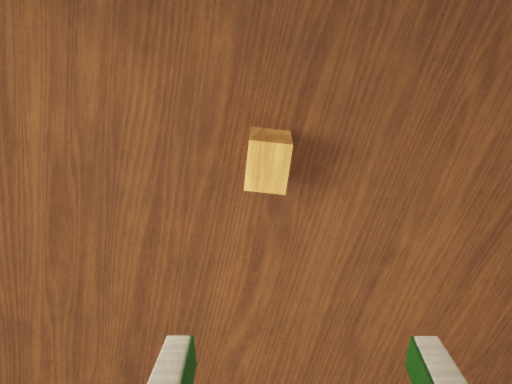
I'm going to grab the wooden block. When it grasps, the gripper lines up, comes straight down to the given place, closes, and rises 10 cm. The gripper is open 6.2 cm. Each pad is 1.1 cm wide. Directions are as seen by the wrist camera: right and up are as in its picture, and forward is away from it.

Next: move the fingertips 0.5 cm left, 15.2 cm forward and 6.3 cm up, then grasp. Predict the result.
It's held firmly, and lifts cleanly.
